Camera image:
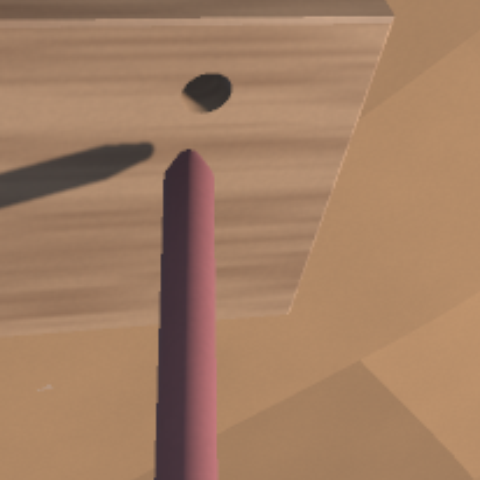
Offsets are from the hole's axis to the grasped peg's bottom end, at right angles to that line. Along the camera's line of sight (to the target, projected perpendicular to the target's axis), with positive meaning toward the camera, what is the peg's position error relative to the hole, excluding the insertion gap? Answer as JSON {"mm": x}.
{"mm": -5.2}
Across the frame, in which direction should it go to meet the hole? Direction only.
right
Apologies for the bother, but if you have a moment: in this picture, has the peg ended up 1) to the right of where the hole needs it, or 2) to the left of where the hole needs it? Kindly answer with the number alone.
2
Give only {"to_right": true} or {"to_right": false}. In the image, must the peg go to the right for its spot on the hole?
{"to_right": true}
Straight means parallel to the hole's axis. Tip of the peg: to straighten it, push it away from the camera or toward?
Toward
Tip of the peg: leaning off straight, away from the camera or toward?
Away
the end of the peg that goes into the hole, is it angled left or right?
right
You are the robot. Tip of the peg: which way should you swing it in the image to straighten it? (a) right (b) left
b
